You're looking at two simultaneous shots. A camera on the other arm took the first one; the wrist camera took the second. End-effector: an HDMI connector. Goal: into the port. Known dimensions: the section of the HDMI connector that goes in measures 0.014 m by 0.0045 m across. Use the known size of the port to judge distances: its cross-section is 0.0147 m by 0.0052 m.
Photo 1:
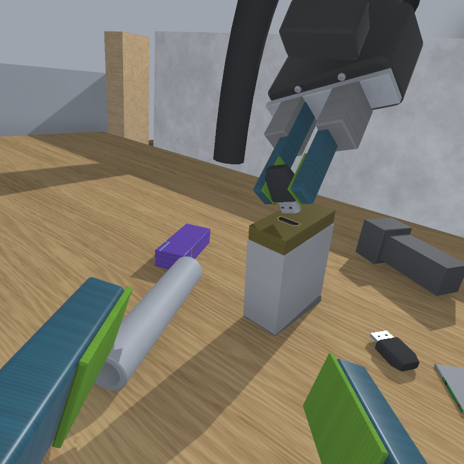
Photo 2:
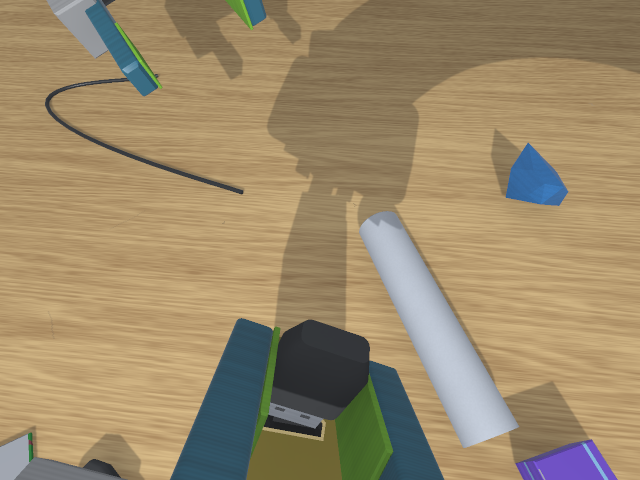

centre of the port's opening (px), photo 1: (288,221)
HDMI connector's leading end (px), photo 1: (290,211)
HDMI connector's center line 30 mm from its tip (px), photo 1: (276,168)
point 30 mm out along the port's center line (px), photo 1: (293,177)
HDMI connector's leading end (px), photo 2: (289,411)
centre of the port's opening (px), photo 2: (294,421)
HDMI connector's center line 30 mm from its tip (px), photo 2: (334,343)
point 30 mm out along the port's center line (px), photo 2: (286,376)
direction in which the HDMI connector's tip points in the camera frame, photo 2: [-0.34, 0.71, 0.62]
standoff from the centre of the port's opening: 0.7 cm
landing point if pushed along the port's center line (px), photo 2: (290,420)
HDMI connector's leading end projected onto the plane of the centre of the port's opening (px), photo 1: (289,221)
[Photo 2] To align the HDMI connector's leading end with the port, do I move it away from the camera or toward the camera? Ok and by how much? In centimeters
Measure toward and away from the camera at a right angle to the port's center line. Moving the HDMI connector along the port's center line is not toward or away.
0.0 cm
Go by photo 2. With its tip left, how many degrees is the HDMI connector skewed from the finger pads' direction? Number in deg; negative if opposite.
0
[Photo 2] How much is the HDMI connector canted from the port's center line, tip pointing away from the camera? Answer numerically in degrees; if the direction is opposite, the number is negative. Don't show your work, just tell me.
-3
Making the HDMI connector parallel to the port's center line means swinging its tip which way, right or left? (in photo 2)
right
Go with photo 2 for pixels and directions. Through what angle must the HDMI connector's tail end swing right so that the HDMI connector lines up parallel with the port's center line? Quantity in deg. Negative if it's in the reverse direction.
-21
